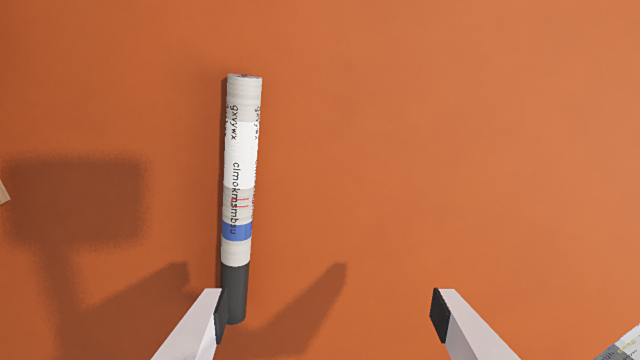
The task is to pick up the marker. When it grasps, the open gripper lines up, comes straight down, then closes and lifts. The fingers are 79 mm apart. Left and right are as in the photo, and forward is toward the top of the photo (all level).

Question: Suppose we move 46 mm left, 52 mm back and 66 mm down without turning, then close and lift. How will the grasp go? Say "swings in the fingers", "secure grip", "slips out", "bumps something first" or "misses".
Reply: secure grip

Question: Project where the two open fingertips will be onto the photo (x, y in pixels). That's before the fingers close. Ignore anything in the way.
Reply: [180, 303] and [312, 303]

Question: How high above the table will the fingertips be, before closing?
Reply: 6 mm

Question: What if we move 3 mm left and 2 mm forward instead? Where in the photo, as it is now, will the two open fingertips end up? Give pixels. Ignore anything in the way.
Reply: [218, 297] and [423, 297]

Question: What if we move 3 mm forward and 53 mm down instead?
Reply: [248, 229] and [399, 230]

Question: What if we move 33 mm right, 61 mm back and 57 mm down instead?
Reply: [312, 320] and [444, 320]

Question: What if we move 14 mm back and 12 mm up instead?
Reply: [224, 354] and [436, 353]

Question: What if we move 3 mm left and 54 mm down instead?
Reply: [243, 233] and [393, 234]

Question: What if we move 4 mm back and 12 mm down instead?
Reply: [234, 290] and [421, 290]
